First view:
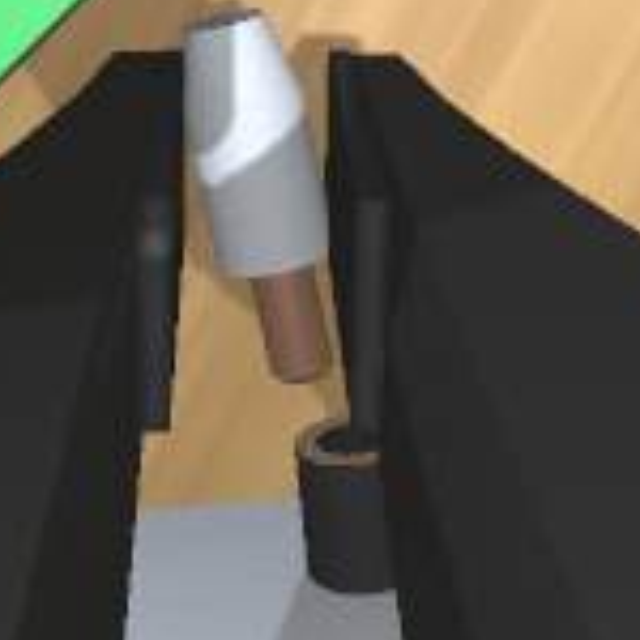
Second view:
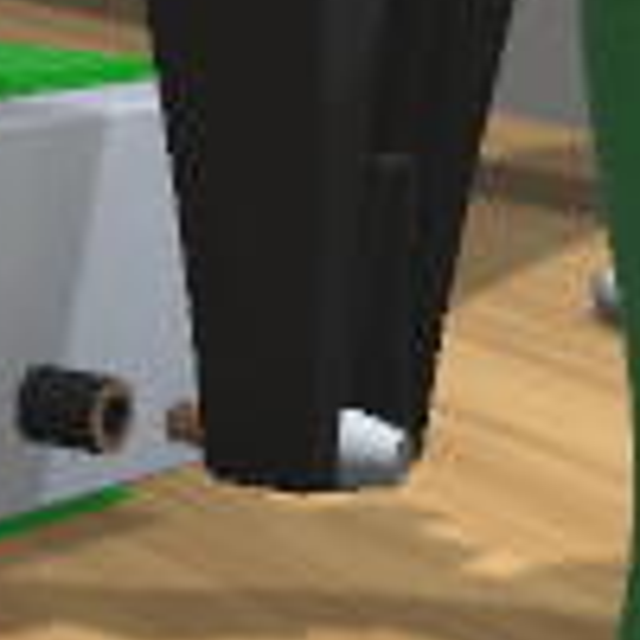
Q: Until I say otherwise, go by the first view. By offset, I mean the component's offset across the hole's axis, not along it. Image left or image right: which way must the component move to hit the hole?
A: Image right

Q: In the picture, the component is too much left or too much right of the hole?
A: Too much left

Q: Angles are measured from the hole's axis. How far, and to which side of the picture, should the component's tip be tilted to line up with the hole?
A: 7° to the left

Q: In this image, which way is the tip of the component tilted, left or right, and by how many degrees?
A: Right, 7 degrees
